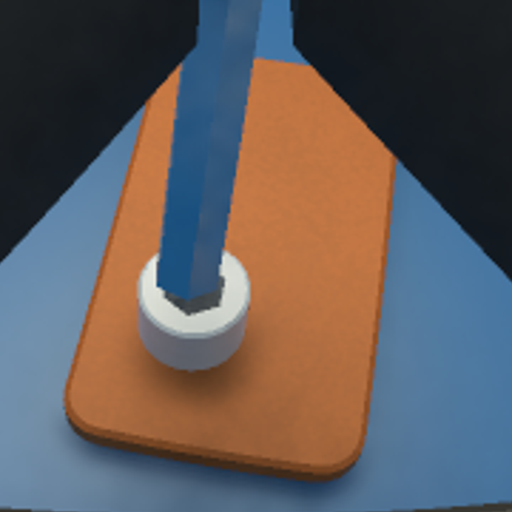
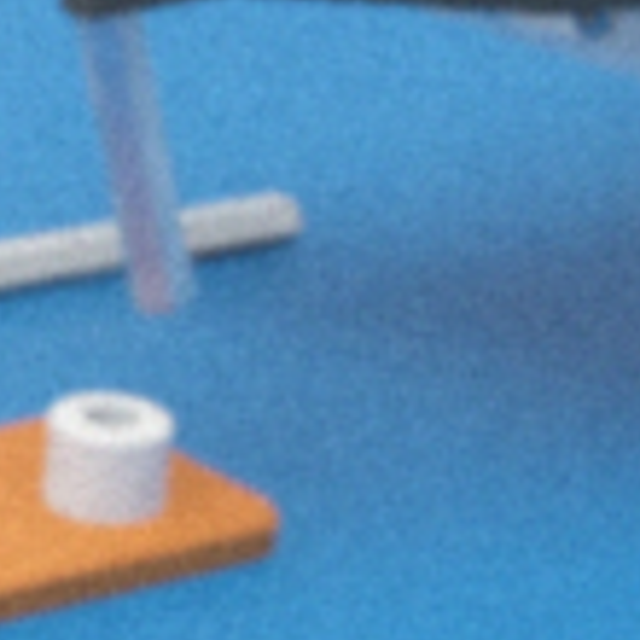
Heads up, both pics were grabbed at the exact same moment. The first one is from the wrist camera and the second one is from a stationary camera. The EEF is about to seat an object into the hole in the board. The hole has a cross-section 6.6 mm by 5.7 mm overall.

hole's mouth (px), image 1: (194, 287)
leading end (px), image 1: (186, 279)
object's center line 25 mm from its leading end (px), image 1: (218, 48)
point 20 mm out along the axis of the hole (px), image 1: (201, 179)
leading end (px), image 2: (163, 300)
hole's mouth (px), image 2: (111, 416)
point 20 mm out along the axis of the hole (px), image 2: (129, 211)
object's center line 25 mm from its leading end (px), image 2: (117, 62)
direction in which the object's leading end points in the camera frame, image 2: [0.20, 0.85, 0.49]
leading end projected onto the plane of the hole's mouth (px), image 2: (153, 408)
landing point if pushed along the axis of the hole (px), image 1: (183, 330)
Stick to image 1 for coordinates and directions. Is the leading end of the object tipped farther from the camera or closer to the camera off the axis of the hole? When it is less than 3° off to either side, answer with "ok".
closer
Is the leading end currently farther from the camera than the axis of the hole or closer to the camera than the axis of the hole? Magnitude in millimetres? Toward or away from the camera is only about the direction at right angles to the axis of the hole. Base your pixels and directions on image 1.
closer, 4.9 mm
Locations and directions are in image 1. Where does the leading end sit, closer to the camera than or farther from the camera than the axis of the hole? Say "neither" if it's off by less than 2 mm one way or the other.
closer
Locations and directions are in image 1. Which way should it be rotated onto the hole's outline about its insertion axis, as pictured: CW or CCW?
CW
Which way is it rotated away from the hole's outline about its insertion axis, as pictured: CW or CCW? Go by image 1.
CCW
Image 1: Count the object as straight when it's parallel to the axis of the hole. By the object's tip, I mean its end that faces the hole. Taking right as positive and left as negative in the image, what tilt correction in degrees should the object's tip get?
3°
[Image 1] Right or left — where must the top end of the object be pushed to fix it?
It must be pushed to the left.
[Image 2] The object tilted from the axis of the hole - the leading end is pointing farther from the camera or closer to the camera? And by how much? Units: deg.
farther, 11°
